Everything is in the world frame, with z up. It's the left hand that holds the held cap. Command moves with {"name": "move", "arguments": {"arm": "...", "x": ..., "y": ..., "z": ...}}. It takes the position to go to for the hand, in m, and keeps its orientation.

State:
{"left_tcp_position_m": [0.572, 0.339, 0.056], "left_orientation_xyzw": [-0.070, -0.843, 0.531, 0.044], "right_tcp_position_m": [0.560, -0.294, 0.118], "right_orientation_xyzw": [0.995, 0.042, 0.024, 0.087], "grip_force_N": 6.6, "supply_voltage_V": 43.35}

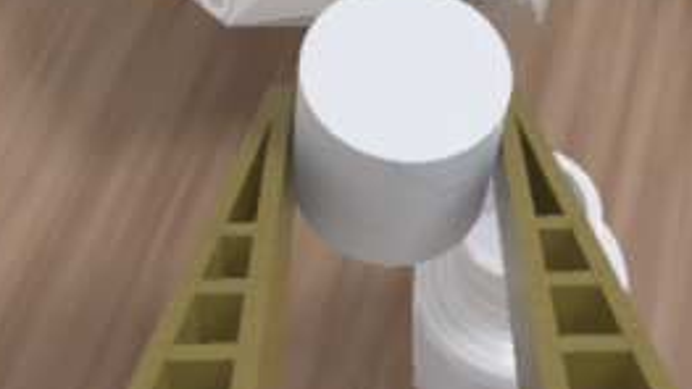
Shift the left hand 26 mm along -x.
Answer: {"name": "move", "arguments": {"arm": "left", "x": 0.546, "y": 0.339, "z": 0.056}}

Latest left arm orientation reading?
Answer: [-0.070, -0.843, 0.531, 0.044]
